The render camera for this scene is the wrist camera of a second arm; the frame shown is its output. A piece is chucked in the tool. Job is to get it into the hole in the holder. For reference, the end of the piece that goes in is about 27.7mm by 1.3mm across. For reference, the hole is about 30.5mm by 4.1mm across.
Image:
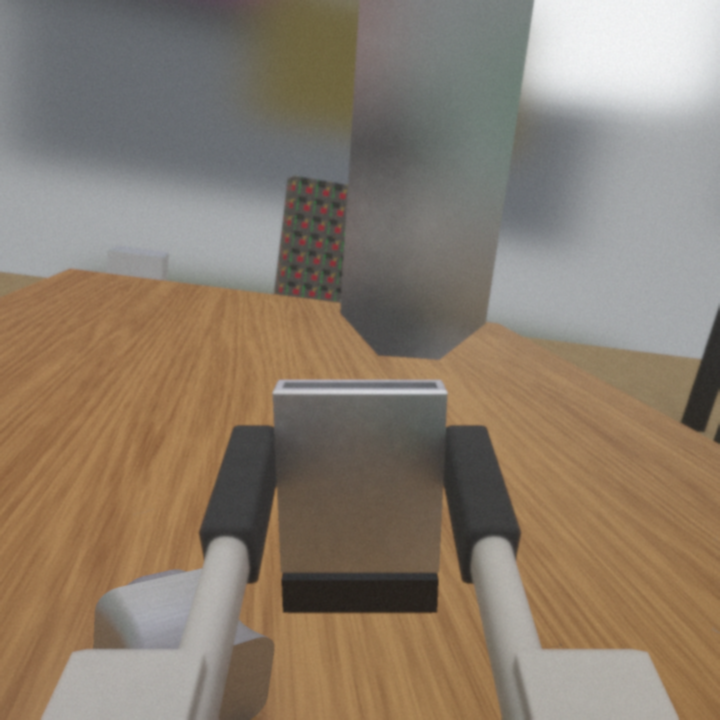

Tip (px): x=408, y=357
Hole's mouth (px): x=359, y=385
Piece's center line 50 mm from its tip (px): x=439, y=72
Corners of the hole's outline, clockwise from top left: x=284, y=381, x=435, y=381, x=438, y=388, x=281, y=388
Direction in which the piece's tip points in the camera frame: [-0.07, 0.94, 0.33]
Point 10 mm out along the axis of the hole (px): x=359, y=336
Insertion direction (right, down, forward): [0.00, 0.96, 0.28]
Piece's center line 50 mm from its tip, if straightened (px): x=415, y=74
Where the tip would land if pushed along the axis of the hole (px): x=407, y=386
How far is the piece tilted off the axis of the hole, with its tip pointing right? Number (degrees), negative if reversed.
-4
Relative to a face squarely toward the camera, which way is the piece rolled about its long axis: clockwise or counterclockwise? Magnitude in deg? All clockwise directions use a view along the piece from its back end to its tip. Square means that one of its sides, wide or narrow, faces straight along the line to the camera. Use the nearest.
Counterclockwise, 7 degrees
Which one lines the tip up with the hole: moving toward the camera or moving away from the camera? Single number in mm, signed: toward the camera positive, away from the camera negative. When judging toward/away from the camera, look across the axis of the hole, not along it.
0
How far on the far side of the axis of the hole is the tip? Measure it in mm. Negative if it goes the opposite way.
0
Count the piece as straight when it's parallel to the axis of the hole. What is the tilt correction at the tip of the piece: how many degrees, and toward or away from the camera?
3° toward the camera
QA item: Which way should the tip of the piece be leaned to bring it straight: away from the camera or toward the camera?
The tip should be leaned 3° toward the camera.
